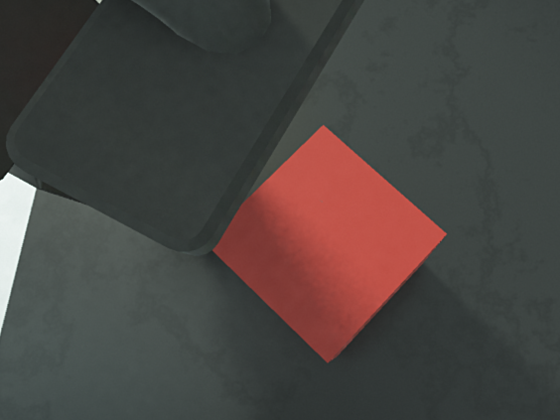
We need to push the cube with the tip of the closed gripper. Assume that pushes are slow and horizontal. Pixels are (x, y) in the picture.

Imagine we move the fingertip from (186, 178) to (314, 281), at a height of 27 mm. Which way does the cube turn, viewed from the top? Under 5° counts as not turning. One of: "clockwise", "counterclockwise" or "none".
counterclockwise
